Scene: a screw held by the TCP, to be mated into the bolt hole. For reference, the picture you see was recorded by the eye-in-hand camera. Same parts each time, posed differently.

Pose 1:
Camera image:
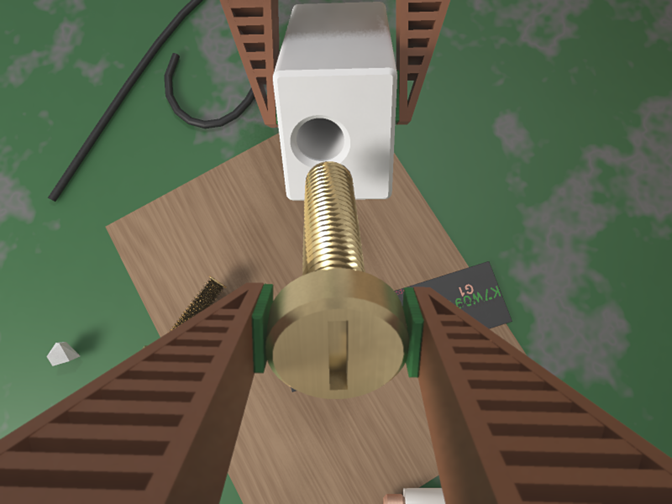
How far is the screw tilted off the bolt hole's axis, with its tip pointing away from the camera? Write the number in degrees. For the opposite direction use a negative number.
5.3
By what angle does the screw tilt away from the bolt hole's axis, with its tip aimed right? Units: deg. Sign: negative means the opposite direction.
-3.0
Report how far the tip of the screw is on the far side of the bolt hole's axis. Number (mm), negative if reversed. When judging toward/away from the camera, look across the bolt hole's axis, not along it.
6

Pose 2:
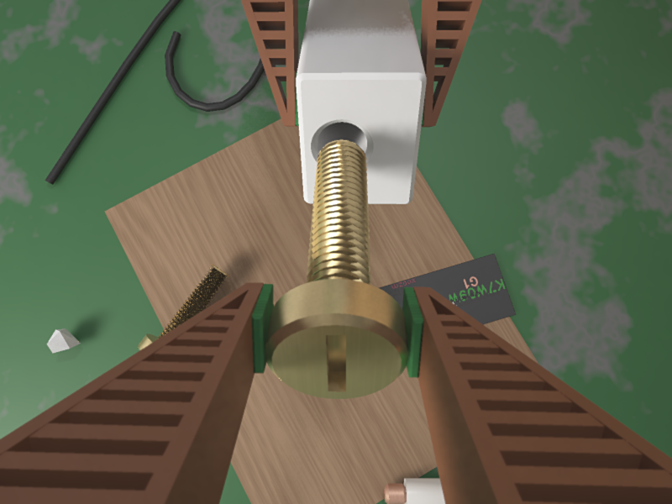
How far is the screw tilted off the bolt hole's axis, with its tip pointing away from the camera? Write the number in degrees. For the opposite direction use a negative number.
0.0
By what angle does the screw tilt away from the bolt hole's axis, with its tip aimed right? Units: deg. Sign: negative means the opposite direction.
0.0
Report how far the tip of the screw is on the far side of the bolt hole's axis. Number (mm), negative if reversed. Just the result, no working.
0

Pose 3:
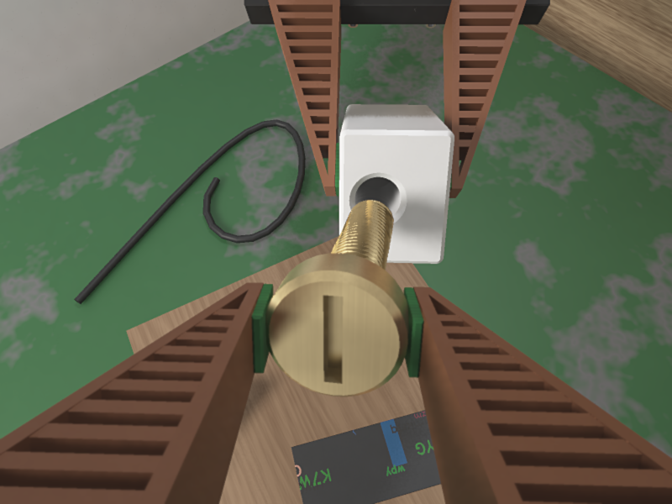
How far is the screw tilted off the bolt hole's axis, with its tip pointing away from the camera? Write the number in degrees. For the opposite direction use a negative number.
1.0
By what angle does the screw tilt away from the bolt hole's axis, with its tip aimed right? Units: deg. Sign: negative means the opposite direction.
6.5
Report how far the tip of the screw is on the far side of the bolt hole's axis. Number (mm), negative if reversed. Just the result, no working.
4

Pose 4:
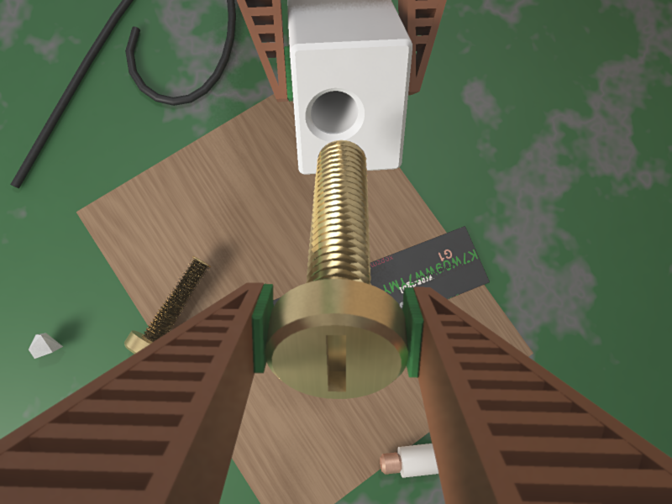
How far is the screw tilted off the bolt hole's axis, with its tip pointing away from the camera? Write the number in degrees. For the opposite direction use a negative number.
1.1
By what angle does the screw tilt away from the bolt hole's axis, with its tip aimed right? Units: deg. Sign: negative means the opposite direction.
6.2
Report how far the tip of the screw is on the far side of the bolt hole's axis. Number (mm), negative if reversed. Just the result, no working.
3

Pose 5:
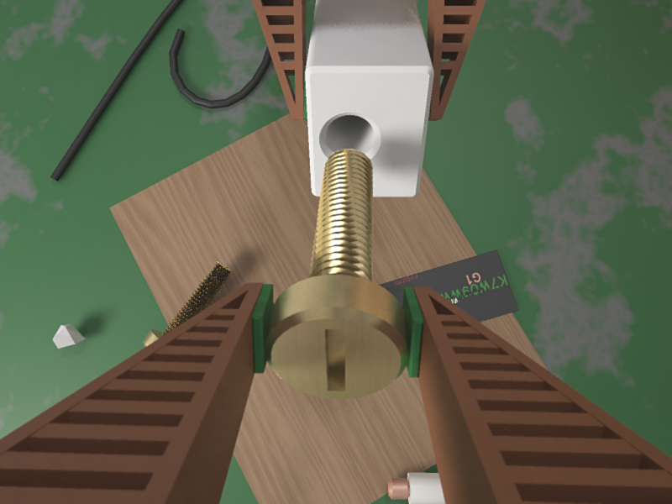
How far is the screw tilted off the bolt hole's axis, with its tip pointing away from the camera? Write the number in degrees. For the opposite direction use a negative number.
3.2
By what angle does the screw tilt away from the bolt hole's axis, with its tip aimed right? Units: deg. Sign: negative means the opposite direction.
1.7
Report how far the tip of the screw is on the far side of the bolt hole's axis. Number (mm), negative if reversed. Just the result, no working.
4

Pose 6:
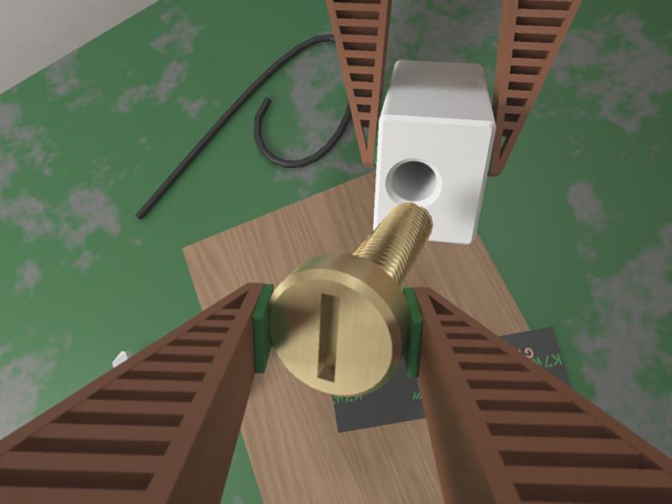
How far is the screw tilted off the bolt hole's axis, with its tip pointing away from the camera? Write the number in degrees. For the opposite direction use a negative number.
11.8
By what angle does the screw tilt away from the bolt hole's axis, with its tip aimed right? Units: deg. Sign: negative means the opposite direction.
10.8
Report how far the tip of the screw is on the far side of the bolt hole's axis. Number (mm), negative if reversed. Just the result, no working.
5

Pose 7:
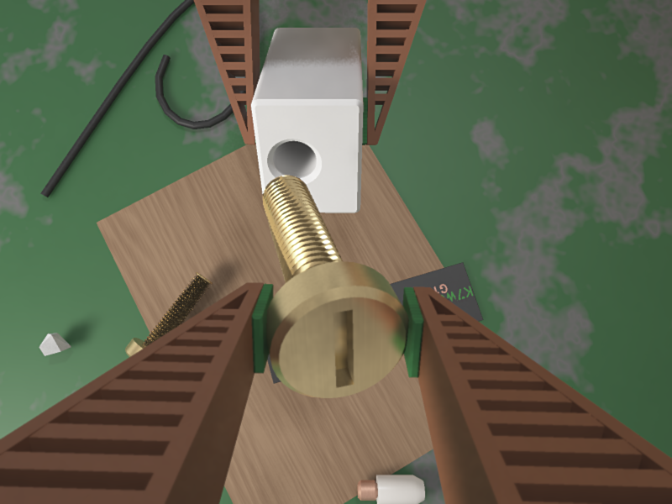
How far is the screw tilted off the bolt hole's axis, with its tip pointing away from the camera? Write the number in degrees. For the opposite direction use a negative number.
13.3
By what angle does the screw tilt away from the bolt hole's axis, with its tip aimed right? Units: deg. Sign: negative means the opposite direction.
-12.9
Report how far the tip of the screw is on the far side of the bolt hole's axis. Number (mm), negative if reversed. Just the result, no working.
-4

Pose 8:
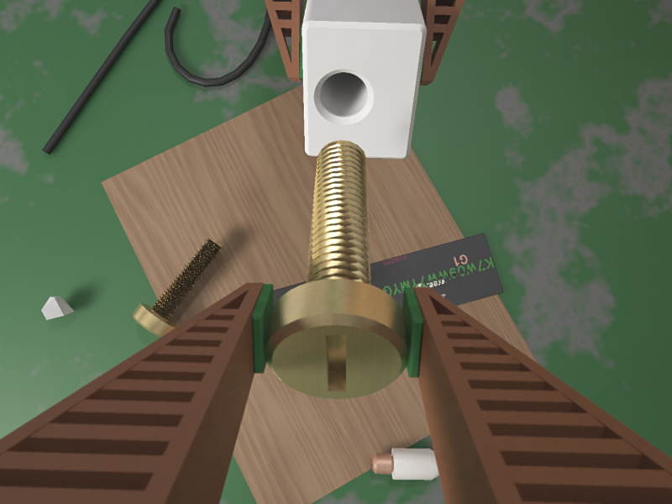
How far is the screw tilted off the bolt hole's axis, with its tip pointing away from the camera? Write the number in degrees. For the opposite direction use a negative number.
0.0
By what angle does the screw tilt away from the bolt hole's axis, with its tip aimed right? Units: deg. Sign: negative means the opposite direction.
0.0
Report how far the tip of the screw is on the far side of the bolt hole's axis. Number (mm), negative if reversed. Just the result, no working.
8
